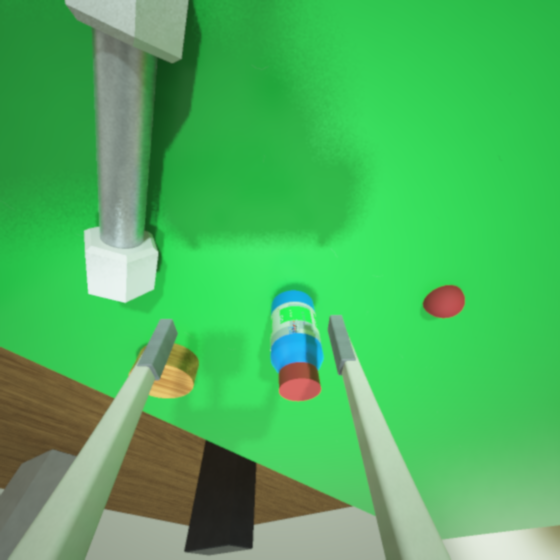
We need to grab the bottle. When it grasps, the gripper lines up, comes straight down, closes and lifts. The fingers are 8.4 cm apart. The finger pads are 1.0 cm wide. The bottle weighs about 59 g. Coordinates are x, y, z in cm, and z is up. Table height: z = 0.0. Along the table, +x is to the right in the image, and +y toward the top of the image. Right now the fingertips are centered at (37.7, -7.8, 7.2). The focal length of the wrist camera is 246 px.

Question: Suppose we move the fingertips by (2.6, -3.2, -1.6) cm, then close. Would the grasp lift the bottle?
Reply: No.

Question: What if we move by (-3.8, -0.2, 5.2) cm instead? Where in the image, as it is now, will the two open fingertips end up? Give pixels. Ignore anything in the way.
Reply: (32, 434) and (253, 427)

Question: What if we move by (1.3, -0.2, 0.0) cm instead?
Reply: (200, 328) and (350, 324)
